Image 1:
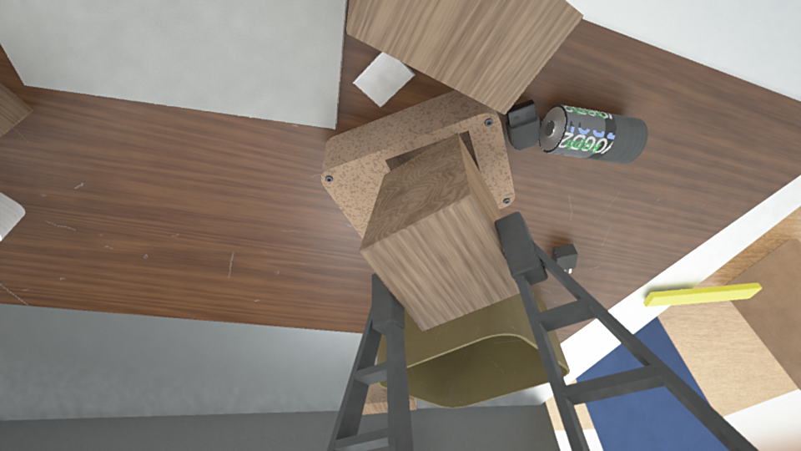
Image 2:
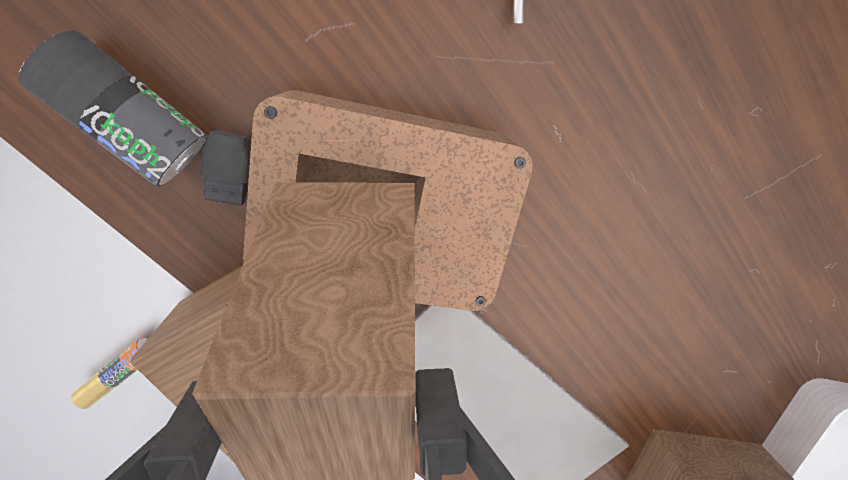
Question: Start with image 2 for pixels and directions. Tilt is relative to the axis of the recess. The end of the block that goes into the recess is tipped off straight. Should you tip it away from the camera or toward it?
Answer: away
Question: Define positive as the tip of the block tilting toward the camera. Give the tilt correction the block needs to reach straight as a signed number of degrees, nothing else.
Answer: -19.5
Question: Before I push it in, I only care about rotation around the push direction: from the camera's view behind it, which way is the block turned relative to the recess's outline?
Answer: Counterclockwise
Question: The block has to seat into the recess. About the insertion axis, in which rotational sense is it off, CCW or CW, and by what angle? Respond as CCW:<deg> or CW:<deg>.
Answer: CCW:11.7
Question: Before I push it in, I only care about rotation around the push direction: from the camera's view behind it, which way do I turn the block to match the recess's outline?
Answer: Clockwise
